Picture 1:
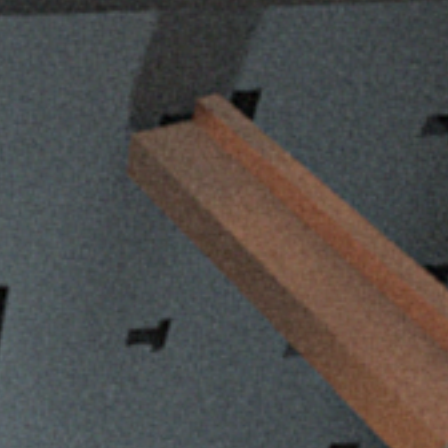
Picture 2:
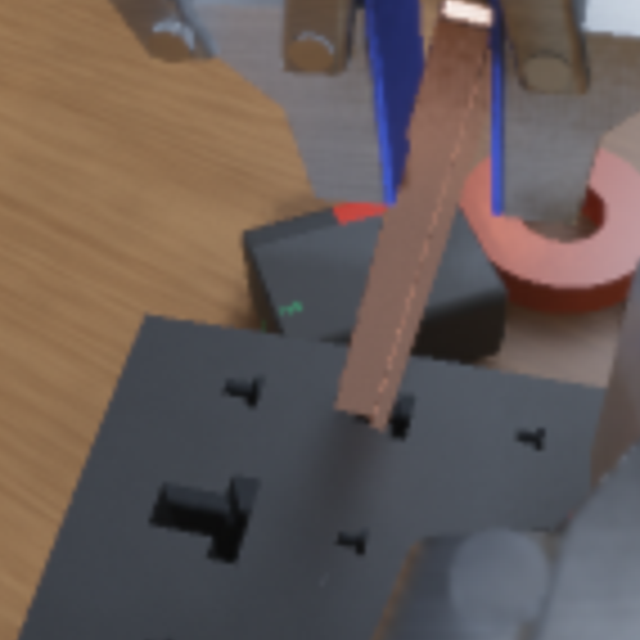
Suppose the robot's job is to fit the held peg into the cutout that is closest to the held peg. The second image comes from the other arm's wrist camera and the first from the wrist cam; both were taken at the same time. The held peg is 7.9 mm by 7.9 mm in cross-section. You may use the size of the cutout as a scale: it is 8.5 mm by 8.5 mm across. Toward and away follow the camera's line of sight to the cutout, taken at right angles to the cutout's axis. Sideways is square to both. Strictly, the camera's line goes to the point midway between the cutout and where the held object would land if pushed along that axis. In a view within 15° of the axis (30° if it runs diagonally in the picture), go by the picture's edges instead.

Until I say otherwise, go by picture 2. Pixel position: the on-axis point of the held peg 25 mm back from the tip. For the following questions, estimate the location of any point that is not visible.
(391, 301)
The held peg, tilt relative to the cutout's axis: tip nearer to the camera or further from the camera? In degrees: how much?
nearer, 1 degree
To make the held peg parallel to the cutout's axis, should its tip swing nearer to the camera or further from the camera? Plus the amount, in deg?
further, 1 degree
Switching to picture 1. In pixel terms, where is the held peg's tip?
(167, 142)
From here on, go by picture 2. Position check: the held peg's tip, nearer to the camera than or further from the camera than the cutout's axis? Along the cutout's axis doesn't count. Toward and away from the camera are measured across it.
further
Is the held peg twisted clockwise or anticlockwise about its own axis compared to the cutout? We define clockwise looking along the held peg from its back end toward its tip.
anticlockwise
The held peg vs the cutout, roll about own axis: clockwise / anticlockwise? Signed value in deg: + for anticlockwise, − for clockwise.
5
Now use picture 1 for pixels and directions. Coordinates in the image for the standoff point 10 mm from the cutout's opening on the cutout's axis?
(238, 195)
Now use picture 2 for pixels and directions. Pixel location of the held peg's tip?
(361, 406)
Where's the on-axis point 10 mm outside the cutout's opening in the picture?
(383, 375)
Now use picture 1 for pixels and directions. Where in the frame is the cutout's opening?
(203, 135)
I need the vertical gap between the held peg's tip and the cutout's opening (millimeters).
0.9 mm
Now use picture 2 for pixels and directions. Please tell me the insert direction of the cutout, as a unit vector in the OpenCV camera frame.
[0.03, 0.59, 0.81]
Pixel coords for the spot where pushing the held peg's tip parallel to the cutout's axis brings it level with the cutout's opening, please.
(361, 409)
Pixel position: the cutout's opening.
(384, 413)
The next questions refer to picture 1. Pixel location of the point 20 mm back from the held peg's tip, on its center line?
(286, 256)
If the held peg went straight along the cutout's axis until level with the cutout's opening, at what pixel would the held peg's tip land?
(164, 136)
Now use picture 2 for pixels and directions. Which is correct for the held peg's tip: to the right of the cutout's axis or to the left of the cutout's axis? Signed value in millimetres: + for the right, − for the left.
-3.5
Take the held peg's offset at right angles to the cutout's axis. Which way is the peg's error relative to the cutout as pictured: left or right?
Left
